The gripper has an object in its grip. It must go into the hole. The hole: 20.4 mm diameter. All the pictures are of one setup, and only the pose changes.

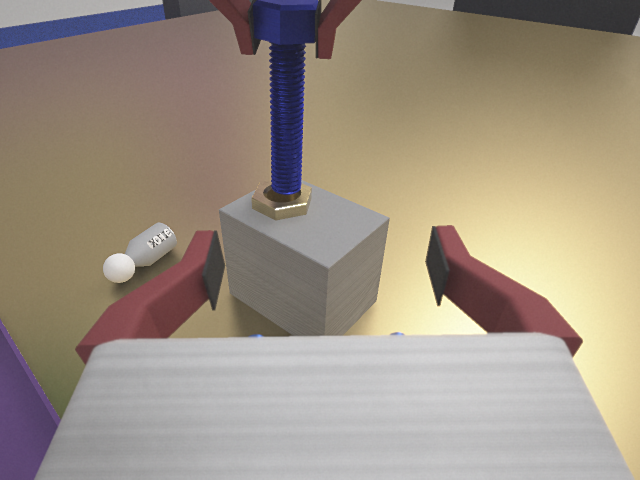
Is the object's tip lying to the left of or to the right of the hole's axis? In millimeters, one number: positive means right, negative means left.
2.7
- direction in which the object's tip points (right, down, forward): [-0.05, 0.79, 0.61]

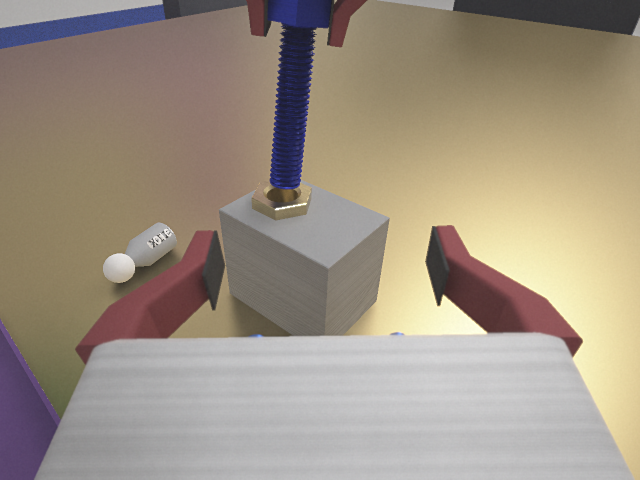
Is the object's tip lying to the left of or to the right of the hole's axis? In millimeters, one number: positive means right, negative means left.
1.8
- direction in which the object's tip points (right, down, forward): [-0.12, 0.85, 0.50]

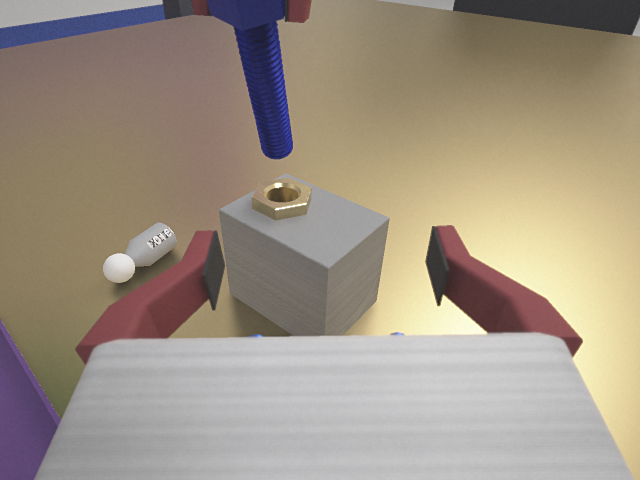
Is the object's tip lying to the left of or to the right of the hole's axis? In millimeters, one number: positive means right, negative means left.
-2.2
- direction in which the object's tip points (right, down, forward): [0.04, 0.48, 0.87]

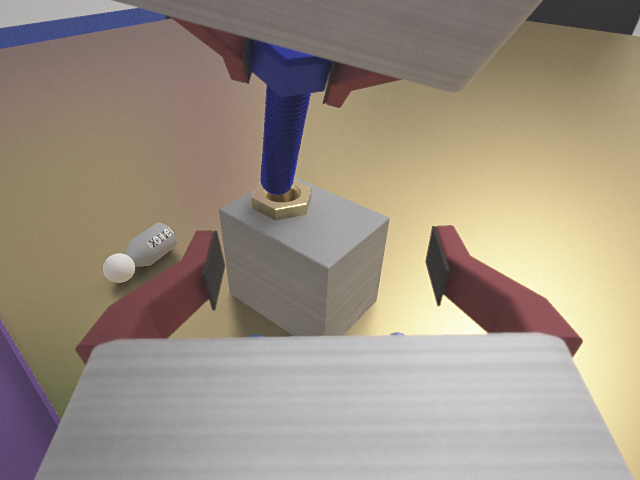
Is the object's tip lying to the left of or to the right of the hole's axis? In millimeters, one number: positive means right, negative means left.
-3.3
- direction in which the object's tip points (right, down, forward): [-0.15, 0.40, 0.90]

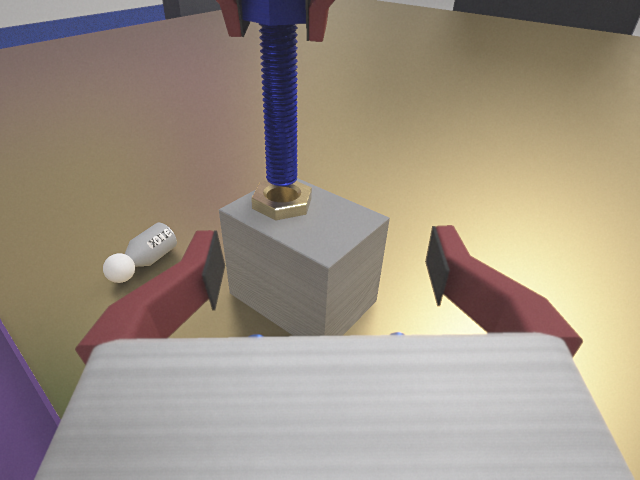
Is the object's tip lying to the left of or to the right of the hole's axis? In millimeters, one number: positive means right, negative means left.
0.0
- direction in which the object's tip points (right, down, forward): [-0.03, 0.79, 0.61]
